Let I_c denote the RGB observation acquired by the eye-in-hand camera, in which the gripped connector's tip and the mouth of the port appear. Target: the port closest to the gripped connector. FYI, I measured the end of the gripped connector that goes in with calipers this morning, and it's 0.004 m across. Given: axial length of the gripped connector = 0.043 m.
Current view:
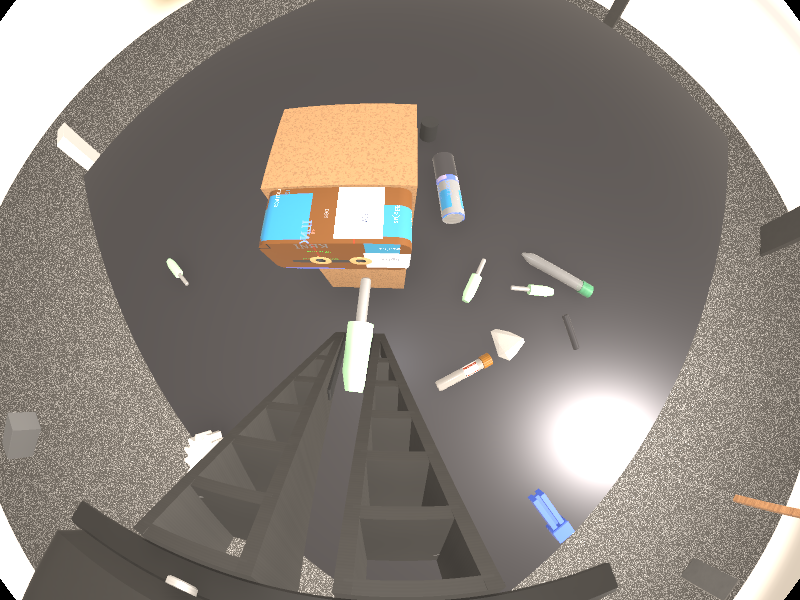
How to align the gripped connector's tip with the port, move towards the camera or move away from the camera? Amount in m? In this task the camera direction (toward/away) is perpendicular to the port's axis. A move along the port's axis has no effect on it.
0.0029 m away
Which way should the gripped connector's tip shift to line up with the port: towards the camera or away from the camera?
away
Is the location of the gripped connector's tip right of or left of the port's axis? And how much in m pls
0.0025 m right
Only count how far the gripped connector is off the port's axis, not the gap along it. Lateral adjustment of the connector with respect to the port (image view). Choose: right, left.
Left
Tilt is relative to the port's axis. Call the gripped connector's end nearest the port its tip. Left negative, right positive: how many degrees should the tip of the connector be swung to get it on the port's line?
-4°
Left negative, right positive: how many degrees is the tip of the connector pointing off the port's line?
4°
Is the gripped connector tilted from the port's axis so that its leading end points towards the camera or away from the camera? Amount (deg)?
5° away
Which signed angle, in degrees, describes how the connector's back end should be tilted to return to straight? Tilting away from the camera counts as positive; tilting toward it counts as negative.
+5°
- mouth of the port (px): (360, 261)
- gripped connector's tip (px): (366, 278)
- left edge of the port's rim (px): (355, 260)
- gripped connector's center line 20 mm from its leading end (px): (360, 329)
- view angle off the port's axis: 71°
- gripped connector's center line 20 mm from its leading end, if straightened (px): (363, 330)
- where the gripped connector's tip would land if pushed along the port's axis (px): (367, 259)
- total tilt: 6°
